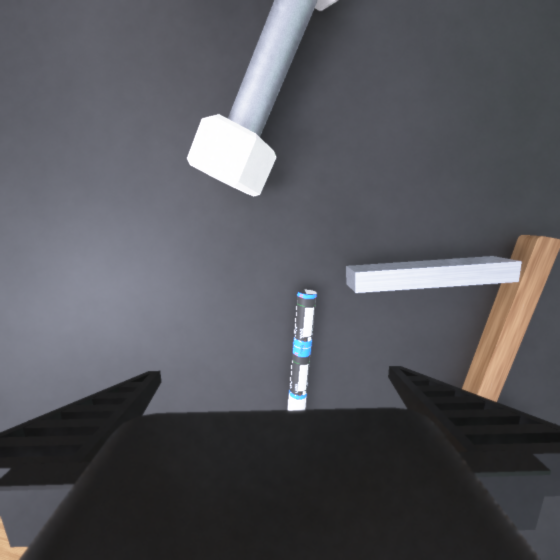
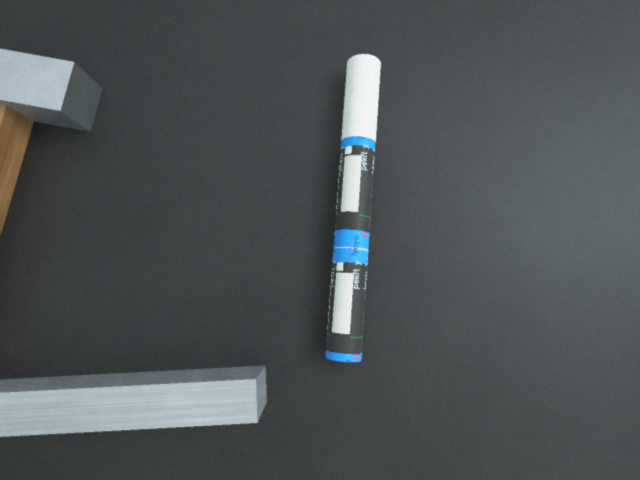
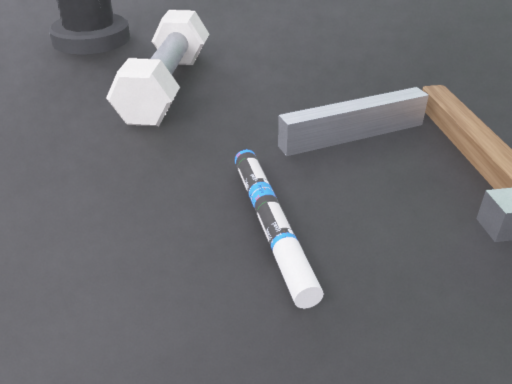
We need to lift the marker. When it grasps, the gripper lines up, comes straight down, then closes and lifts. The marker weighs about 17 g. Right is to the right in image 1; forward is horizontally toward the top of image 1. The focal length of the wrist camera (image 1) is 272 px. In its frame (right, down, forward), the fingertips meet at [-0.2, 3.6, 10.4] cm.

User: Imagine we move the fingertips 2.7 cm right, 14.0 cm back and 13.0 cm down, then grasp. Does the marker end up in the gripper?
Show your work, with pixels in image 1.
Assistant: Open fingertips: [257, 427] and [347, 425]
Their height above the table: 0.9 cm
Way in: clear.
The fingers overlap it by 0.8 cm from their tips.
Width at the pads: 1.5 cm
Once gripped, the pads press on it about 5° from head-on.
Weight: about 17 g
Center of mass: [300, 366], 6.5 cm horizontally from the middle of where it's gripped
The pads can hold that.
Answer: Yes

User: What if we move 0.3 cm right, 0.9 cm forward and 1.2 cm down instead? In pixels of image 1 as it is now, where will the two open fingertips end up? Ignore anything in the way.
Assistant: [178, 340] and [386, 337]

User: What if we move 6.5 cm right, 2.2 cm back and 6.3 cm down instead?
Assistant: [309, 348] and [446, 345]
